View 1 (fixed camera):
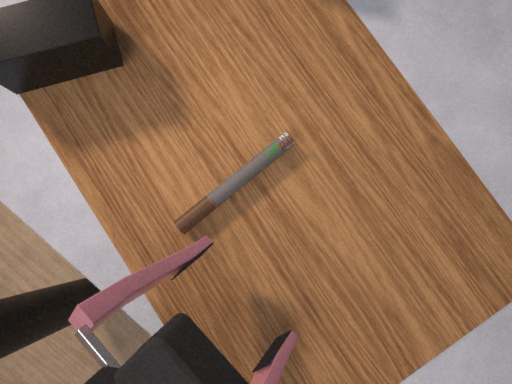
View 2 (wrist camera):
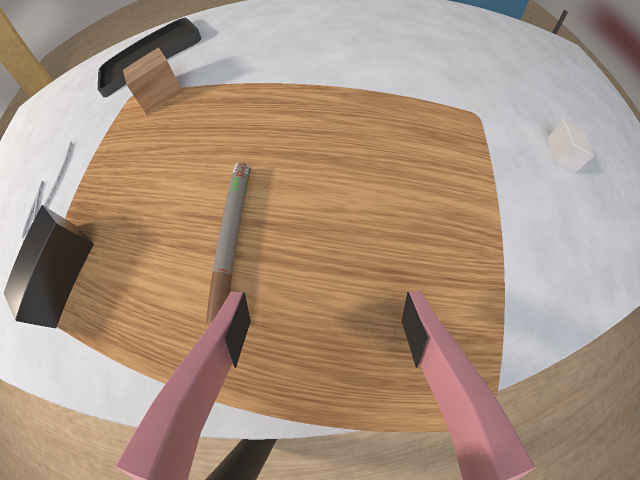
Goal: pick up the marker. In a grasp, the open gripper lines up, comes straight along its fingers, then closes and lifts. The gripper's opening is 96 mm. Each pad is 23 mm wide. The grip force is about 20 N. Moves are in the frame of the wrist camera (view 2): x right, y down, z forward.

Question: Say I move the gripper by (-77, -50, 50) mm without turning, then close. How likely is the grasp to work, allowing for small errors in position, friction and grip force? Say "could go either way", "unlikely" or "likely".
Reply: could go either way

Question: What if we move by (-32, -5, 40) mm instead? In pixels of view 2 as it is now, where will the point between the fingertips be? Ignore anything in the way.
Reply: (281, 288)

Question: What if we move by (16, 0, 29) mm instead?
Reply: (347, 298)

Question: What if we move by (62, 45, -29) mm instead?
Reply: (434, 391)

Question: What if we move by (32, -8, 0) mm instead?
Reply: (379, 295)

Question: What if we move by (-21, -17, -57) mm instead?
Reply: (276, 301)

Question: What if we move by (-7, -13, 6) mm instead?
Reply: (314, 286)

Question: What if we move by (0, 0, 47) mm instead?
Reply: (324, 293)
